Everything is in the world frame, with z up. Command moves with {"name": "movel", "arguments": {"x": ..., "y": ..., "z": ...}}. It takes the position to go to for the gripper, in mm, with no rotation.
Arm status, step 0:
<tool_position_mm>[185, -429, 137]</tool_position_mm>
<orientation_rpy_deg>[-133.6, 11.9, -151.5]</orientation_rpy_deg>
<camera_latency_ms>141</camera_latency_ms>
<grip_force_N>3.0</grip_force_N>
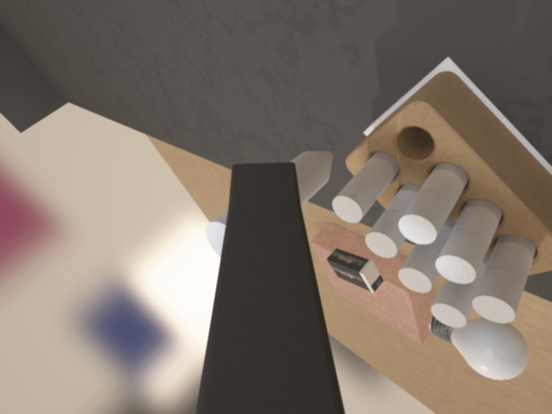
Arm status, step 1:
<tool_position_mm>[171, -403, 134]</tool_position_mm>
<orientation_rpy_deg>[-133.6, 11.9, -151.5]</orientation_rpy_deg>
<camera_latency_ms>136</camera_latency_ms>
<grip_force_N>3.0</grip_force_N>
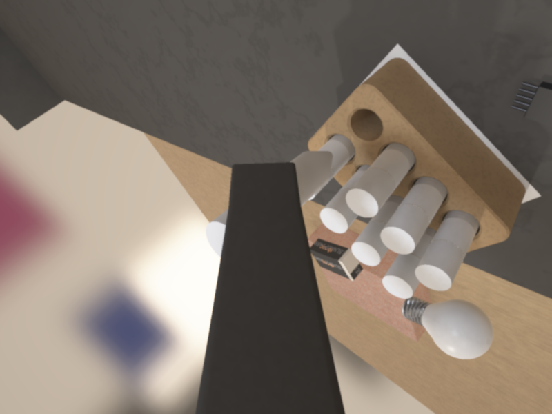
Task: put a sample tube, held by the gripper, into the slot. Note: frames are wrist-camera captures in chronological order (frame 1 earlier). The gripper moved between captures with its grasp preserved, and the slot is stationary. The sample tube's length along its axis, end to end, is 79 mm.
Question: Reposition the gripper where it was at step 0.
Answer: {"name": "movel", "arguments": {"x": 185, "y": -429, "z": 137}}
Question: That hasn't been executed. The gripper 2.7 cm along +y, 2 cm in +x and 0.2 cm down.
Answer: {"name": "movel", "arguments": {"x": 191, "y": -376, "z": 132}}
